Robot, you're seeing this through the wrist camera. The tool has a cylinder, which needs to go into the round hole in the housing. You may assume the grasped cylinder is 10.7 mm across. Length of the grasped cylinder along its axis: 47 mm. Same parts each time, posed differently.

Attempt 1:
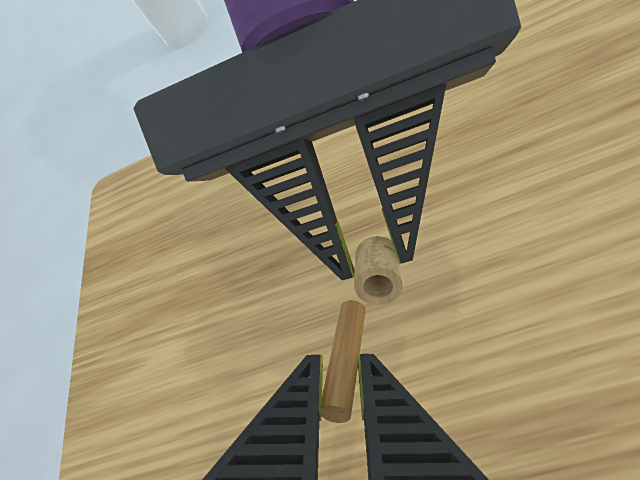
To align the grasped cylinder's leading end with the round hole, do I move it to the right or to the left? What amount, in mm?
Right, 10.2 mm
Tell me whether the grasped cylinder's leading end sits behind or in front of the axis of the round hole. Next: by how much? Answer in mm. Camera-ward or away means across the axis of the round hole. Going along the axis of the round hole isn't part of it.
Behind, 10.6 mm
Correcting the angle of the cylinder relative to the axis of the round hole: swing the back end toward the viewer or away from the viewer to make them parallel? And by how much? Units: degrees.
Toward, 4.9°

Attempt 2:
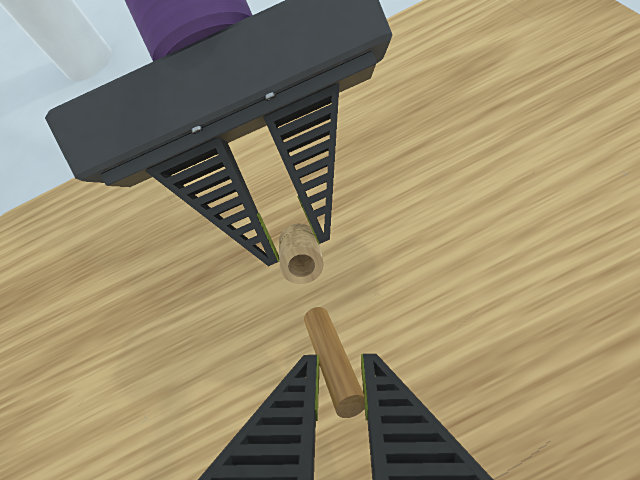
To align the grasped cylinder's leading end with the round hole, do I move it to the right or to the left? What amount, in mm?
Left, 3.3 mm
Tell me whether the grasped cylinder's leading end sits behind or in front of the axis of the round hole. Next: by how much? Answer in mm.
Behind, 14.3 mm
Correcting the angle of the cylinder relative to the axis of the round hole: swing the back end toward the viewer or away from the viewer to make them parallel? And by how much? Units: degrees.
Toward, 0.9°
